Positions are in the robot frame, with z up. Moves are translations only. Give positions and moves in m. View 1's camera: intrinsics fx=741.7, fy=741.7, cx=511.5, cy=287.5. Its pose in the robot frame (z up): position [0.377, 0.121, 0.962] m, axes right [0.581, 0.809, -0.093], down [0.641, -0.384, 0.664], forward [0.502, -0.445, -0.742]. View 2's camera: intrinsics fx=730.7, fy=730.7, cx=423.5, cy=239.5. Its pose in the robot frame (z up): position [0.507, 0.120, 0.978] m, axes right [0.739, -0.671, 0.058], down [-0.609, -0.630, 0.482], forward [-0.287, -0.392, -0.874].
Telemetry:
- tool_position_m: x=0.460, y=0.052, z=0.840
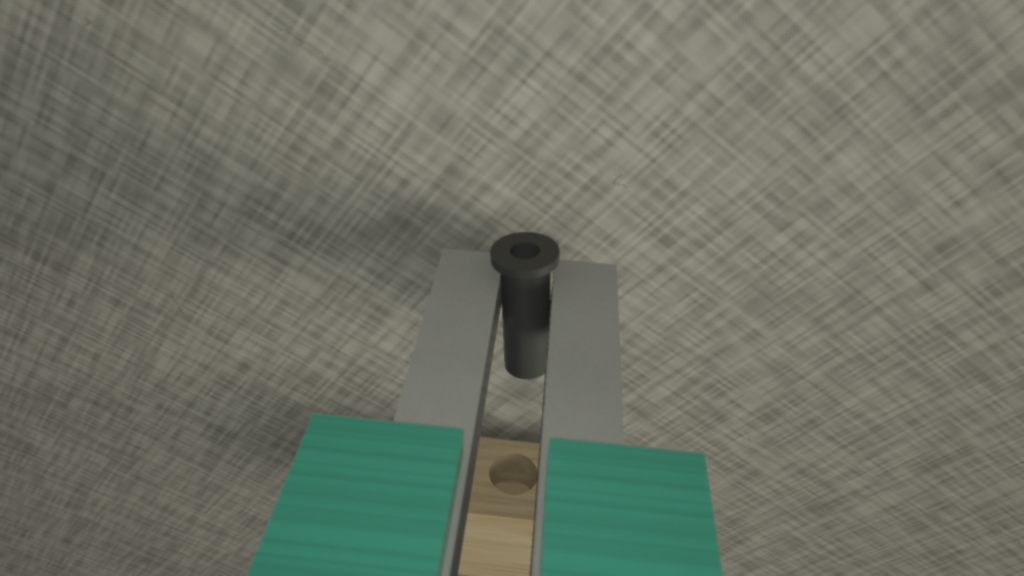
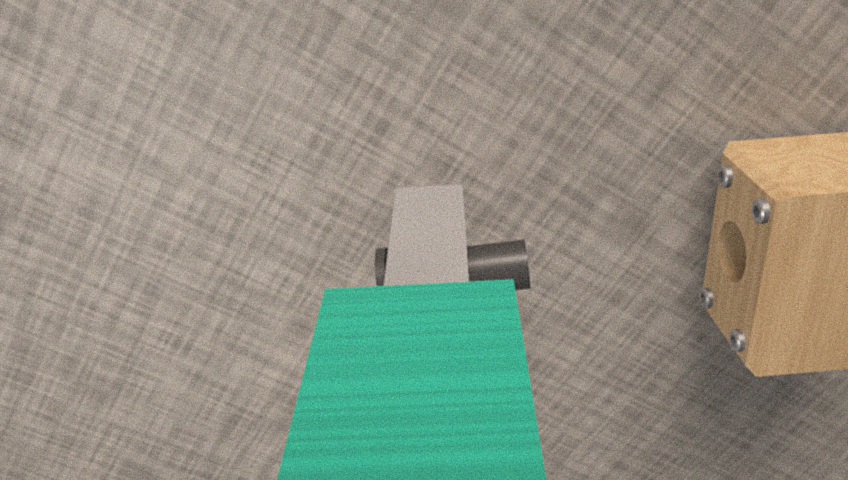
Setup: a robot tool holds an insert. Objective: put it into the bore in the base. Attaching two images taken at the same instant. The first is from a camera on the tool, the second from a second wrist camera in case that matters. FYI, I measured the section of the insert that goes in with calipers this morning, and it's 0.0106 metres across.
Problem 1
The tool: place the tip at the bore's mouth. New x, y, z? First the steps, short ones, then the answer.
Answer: Now at x=0.460, y=0.052, z=0.840
Move by x=0.033, y=-0.028, z=0.001
x: 0.460 + 0.033 = 0.493
y: 0.052 - 0.028 = 0.024
z: 0.840 + 0.001 = 0.841
Final answer: x=0.493, y=0.024, z=0.841

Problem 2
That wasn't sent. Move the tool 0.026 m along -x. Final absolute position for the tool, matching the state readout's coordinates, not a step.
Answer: x=0.434, y=0.052, z=0.840
